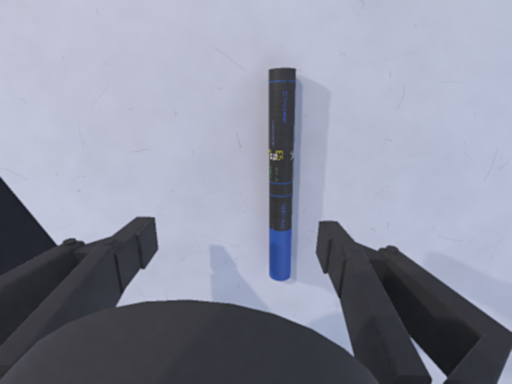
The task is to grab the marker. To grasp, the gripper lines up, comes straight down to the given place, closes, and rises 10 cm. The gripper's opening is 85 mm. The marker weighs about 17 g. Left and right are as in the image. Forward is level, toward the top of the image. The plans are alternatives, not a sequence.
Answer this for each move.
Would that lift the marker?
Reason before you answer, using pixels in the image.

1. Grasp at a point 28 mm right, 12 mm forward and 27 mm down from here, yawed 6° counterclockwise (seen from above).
Open fingertips: (216, 200) and (354, 190)
Their height above the table: 22 mm
Way in: clear.
Between the pads: nothing. They close 6 mm short of it.
Answer: No.

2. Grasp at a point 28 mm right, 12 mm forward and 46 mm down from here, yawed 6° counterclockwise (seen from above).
Open fingertips: (221, 192) and (345, 183)
Their height above the table: 4 mm
Way in: clear.
The fingers overlap it by 12 mm from their tips.
Width at the pads: 15 mm
Once gripped, the pads press on it head-on.
Weight: about 17 g
Center of mass: (280, 185), 3 mm horizontally from the middle of where it's gripped
The pads can hold that.
Answer: Yes.

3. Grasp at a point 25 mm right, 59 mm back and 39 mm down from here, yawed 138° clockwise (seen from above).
Open fingertips: (234, 311) and (322, 248)
Their height above the table: 11 mm
Way in: clear.
The fingers overlap it by 5 mm from their tips.
They meet a corner or a slope.
That's too steep for friction to hold.
Answer: No.

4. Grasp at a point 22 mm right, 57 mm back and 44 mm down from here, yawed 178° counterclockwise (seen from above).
Open fingertips: (216, 271) and (327, 276)
Their height above the table: 5 mm
Way in: clear.
The fingers overlap it by 11 mm from their tips.
Width at the pads: 15 mm
Once gripped, the pads press on it head-on.
Weight: about 17 g
Center of mass: (280, 185), 67 mm horizontally from the middle of where it's gripped
The pads can hold that.
Answer: Yes.

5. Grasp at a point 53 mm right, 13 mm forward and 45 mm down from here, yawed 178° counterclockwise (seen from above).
Open fingertips: (257, 182) and (382, 189)
Their height above the table: 5 mm
Way in: clear.
The fingers overlap it by 11 mm from their tips.
Width at the pads: 15 mm
Once gripped, the pads press on it head-on.
Weight: about 17 g
Center of mass: (280, 185), 0 mm horizontally from the middle of where it's gripped
The pads can hold that.
Answer: Yes.
